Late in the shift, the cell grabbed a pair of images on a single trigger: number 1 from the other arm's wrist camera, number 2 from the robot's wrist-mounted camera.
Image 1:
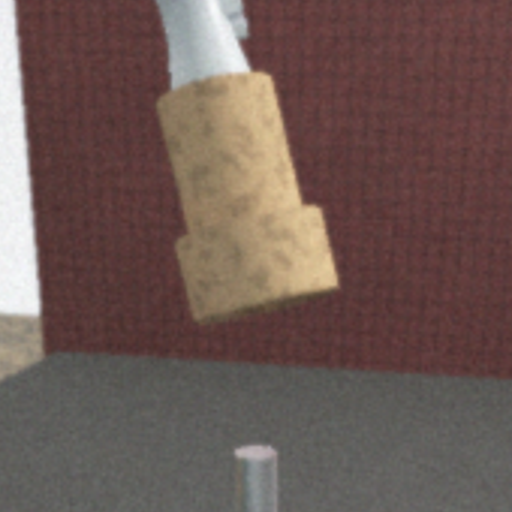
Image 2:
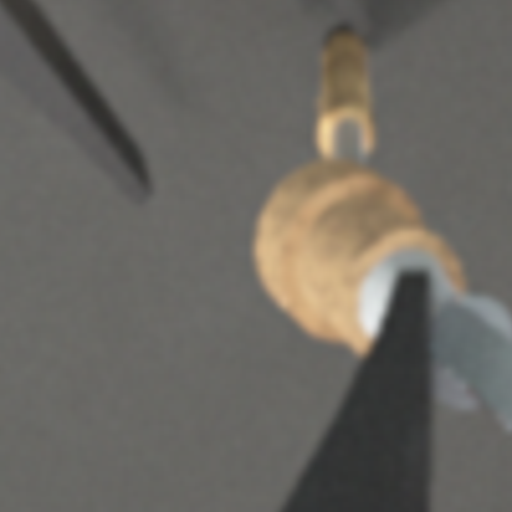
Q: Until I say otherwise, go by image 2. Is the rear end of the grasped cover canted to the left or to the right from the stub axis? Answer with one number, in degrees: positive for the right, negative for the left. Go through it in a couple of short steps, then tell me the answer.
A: Leading end at (327, 235)
30 mm back along its center line: (430, 319)
If it were straight, that would be at (325, 320)
The difference has a component of 105.7 px to the right
At about 10.56 px/mm, that's 105.7 / 10.56 = 10.0 mm
Its rear end leans asin(10.0 / 30) = 19° that way, so its leading end points to the left
Answer: 19

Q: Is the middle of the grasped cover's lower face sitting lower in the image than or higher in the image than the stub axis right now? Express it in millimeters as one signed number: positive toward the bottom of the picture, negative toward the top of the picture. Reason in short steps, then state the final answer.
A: Leading end at (327, 235), stub at (349, 203)
Gap along the axis ≈ 17.9 mm
Pushed straight on, it lands at (327, 196)
Its miss has a component of 8.1 px toward the top of the picture
Scale that way ≈ 8.64 px/mm
Offset = 8.1 / 8.64 = 0.9 mm
Answer: -0.9

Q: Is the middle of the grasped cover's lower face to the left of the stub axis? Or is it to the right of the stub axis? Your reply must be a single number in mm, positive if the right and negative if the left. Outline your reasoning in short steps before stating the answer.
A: Leading end at (327, 235), stub at (349, 203)
Gap along the axis ≈ 17.9 mm
Pushed straight on, it lands at (327, 196)
Its miss has a component of 21.6 px to the left
Scale that way ≈ 8.16 px/mm
Offset = 21.6 / 8.16 = 2.6 mm
Answer: -2.6
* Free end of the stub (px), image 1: (255, 452)
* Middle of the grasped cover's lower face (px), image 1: (267, 307)
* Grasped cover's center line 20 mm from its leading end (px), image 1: (222, 125)
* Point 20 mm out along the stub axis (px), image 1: (254, 284)
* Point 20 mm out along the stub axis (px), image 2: (350, 248)
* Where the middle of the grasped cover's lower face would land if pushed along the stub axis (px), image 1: (267, 458)
